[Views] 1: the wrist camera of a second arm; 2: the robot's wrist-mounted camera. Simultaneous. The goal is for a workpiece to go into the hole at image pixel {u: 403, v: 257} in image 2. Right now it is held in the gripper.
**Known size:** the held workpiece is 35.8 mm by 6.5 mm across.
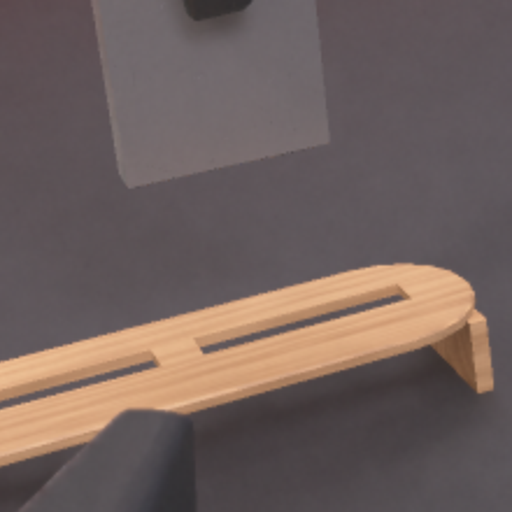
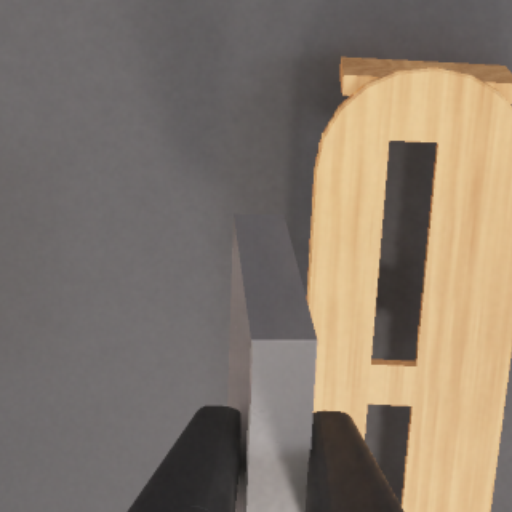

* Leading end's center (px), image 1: [225, 159]
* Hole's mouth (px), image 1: [303, 318]
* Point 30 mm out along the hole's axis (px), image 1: [278, 153]
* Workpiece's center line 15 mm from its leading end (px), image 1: [215, 80]
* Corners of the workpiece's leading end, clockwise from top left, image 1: [119, 174], [318, 130], [329, 144], [128, 189]
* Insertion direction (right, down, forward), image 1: [0.08, 0.93, 0.37]
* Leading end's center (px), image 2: [253, 340]
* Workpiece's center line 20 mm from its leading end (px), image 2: [264, 413]
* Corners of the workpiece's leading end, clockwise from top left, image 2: [233, 213], [283, 214], [272, 456], [225, 457]
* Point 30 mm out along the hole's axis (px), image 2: [422, 343]
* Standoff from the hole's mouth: 23.1 mm
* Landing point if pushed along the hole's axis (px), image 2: [259, 275]
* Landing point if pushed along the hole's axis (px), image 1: [245, 279]
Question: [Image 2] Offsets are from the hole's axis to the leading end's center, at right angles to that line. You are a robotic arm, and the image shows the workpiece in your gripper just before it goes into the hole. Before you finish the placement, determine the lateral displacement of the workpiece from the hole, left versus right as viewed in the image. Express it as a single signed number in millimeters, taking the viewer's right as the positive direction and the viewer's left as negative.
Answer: -22.0 mm
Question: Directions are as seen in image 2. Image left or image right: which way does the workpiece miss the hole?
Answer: Image left
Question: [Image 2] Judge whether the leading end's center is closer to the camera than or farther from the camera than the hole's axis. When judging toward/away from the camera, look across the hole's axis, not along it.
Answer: Farther
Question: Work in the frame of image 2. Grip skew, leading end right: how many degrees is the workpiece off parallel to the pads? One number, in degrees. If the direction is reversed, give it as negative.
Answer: -6
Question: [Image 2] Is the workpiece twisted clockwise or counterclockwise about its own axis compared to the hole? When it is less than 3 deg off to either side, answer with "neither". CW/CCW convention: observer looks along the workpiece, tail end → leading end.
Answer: neither
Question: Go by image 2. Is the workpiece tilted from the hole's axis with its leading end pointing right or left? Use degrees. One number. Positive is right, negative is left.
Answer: -6
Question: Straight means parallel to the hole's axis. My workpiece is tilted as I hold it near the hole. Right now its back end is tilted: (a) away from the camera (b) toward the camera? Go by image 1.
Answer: b
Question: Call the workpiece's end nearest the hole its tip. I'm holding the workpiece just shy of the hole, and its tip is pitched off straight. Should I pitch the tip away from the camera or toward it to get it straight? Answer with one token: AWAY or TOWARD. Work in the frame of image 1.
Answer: TOWARD
